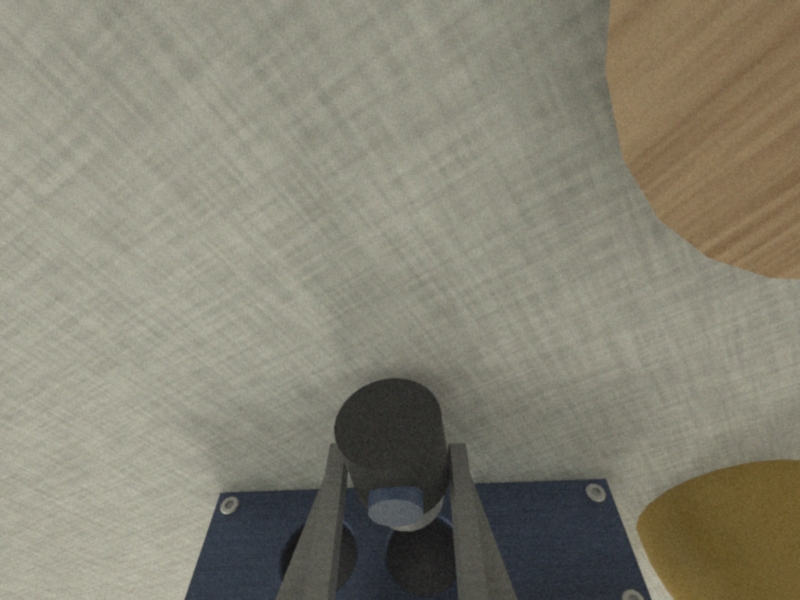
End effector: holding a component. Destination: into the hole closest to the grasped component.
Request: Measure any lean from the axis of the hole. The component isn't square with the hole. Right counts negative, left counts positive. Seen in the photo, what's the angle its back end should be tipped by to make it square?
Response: -5°
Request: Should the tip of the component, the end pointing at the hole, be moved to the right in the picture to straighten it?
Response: No
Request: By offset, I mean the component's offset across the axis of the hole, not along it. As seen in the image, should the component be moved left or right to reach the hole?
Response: Right
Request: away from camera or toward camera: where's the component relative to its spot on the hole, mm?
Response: away from camera, 7.0 mm
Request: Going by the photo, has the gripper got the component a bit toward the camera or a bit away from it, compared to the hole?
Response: A bit away from the camera, 7.0 mm.
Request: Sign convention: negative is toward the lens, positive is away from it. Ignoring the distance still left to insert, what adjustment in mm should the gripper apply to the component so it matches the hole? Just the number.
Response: -7.0
